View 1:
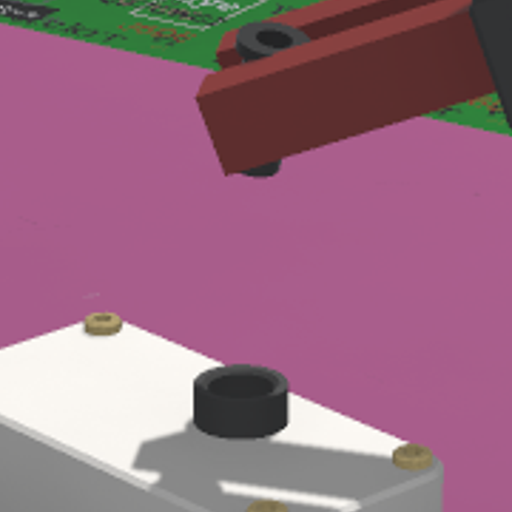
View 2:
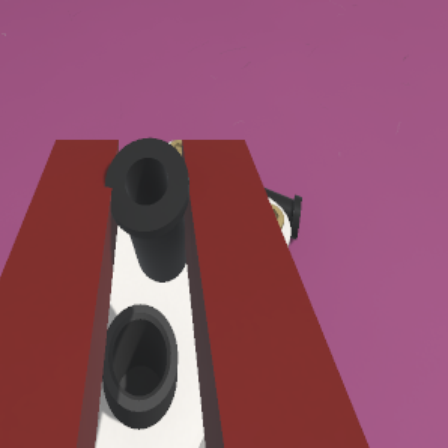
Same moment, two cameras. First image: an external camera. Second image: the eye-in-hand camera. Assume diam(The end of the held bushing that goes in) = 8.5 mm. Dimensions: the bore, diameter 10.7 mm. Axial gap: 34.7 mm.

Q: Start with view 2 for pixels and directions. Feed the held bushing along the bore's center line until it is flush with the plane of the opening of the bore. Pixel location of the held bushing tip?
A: [160, 363]

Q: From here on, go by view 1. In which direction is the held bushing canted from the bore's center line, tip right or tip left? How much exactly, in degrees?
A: 9 degrees left

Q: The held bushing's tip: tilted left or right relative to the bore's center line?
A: left

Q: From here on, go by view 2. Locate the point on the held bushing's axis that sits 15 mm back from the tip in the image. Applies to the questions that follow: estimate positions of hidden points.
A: [151, 202]

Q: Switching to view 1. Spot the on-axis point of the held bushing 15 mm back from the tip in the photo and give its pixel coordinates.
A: [268, 76]

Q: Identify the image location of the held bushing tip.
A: [253, 163]

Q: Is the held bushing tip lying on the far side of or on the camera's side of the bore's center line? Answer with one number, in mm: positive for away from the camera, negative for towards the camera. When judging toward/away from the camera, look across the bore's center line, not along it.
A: 3.8

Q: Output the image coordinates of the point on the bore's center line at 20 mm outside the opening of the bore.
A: [240, 262]

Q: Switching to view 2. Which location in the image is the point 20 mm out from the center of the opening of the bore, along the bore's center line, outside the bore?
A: [138, 291]

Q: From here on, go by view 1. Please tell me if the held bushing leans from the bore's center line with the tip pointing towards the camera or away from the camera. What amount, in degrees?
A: 8 degrees away

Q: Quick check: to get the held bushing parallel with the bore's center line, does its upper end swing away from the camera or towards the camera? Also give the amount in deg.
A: 8 degrees away

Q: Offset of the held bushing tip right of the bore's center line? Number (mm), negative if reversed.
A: 1.9

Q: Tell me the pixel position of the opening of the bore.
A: [240, 382]

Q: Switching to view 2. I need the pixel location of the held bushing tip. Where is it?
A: [162, 248]

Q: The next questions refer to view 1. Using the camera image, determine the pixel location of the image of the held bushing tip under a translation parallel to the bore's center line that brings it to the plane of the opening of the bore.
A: [253, 373]

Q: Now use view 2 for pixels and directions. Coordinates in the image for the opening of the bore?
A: [139, 353]
